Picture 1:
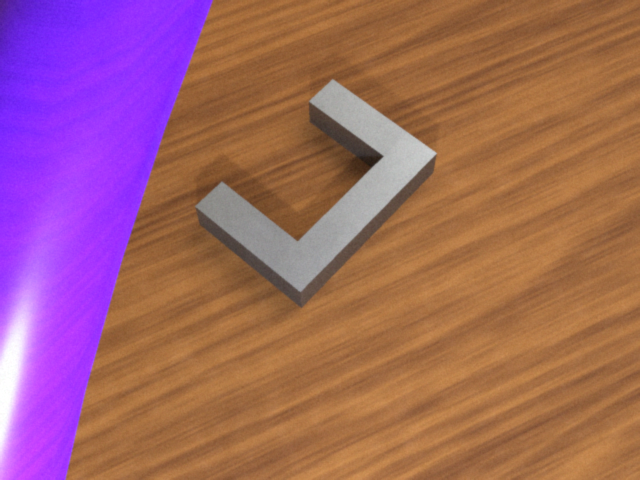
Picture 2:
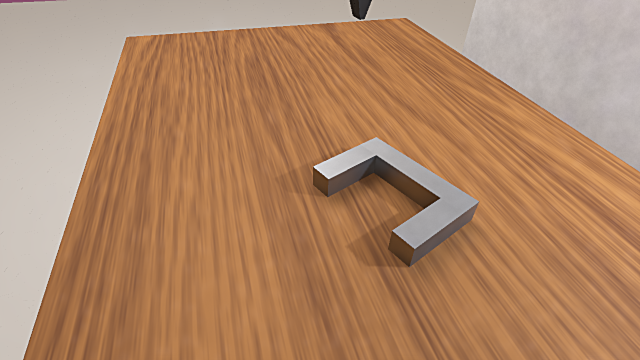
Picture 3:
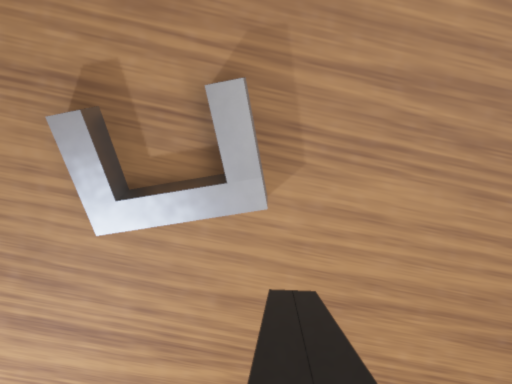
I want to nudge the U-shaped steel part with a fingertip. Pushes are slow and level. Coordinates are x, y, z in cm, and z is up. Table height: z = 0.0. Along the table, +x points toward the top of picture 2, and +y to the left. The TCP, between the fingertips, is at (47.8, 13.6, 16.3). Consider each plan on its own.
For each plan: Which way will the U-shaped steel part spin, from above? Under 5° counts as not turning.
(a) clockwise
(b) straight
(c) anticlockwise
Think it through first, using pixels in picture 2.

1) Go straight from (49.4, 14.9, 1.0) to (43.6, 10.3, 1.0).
Center of mass: (397, 188)
Path: (335, 145) to (379, 176)
Looking along the push, its line passes 0.1 cm left of the center of mass.
That leaves almost no lever to turn it.
Answer: b

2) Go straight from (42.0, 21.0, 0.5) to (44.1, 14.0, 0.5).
Center of mass: (397, 188)
Path: (280, 187) to (345, 176)
Looking along the push, its line passes 4.1 cm left of the center of mass.
Pushing on the left turns it clockwise.
Answer: a

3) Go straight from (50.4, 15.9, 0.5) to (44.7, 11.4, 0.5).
Center of mass: (397, 188)
Path: (326, 144) to (367, 173)
The line of the push goes through the center of mass.
That leaves almost no lever to turn it.
Answer: b

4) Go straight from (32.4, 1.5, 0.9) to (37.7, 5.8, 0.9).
Center of mass: (397, 188)
Path: (495, 261) to (432, 216)
The line of the push goes through the center of mass.
That leaves almost no lever to turn it.
Answer: b
